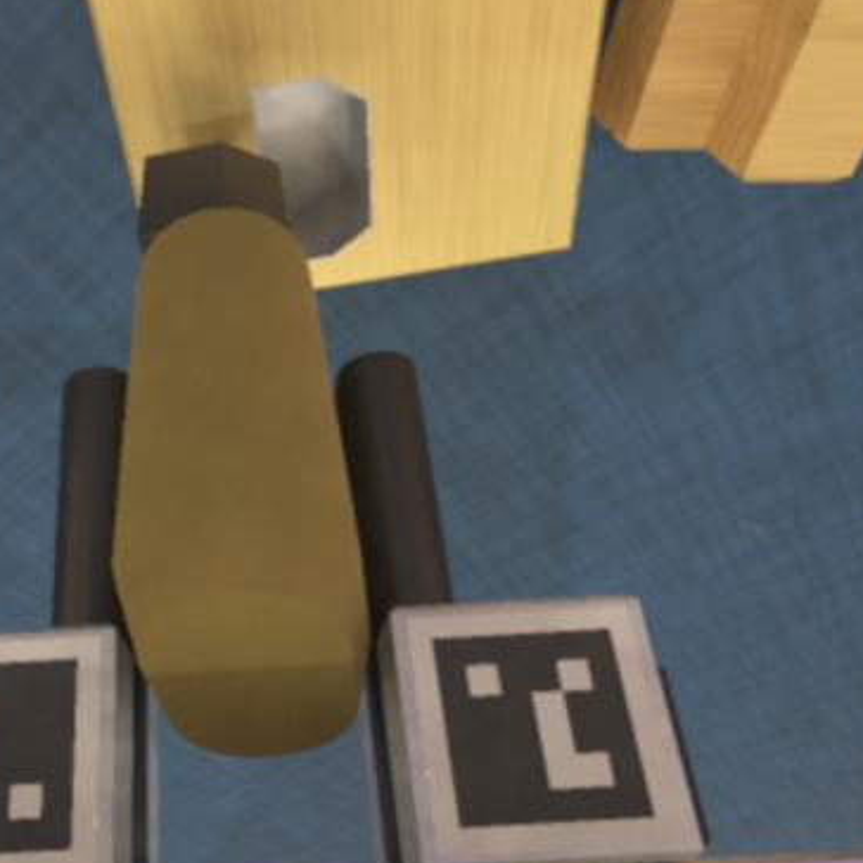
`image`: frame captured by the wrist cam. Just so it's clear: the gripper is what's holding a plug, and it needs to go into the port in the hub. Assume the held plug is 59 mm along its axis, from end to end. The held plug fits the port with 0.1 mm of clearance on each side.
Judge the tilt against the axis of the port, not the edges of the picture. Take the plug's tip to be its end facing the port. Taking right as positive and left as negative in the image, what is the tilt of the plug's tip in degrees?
2°
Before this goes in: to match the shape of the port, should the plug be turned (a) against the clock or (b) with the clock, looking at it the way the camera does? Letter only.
b
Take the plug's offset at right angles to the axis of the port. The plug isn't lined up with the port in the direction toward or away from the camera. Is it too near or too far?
Too near
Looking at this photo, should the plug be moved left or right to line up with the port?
It should be moved right.
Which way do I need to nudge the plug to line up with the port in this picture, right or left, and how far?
Right, 12.2 mm
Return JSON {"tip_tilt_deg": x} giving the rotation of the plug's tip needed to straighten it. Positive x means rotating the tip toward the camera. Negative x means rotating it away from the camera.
{"tip_tilt_deg": -3}
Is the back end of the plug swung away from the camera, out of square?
Yes
